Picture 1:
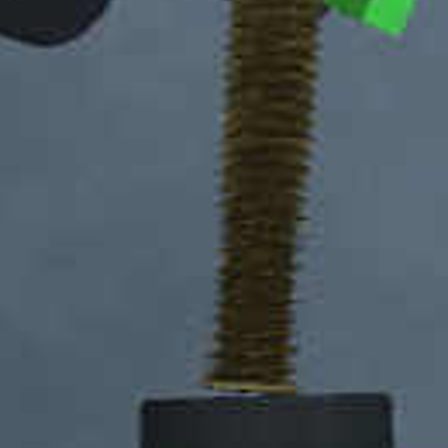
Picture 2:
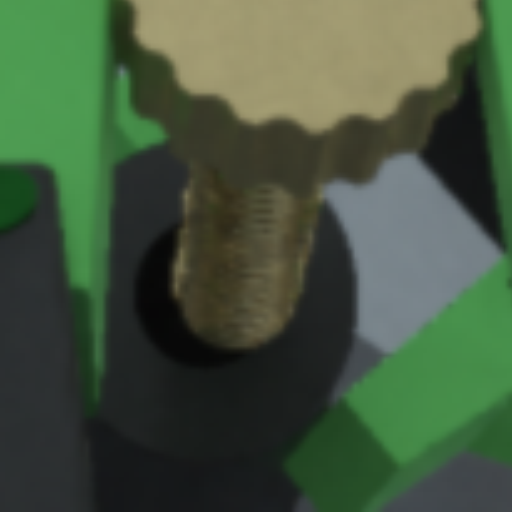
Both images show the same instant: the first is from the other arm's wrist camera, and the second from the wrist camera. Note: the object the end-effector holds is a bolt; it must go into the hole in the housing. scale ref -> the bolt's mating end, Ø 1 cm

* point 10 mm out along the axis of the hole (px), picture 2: (213, 256)
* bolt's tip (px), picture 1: (249, 389)
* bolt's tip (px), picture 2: (236, 287)
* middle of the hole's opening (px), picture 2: (204, 291)
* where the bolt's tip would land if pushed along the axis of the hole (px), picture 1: (250, 397)
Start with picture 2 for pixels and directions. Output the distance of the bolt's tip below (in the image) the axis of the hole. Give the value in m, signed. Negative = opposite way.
0.000
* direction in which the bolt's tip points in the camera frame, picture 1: [-0.07, 0.98, -0.19]
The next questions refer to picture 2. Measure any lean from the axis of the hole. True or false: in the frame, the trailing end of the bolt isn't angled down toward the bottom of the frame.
True
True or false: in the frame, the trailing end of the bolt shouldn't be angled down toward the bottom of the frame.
False
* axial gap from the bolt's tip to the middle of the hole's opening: 0.001 m
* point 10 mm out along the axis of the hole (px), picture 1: (262, 294)
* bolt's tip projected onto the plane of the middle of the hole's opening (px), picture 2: (235, 290)
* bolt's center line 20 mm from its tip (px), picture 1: (263, 184)
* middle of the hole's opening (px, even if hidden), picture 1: (265, 397)
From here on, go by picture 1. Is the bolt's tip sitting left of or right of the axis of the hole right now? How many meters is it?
0.002 m left
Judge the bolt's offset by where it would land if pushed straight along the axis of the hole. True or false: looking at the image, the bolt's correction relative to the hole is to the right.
True
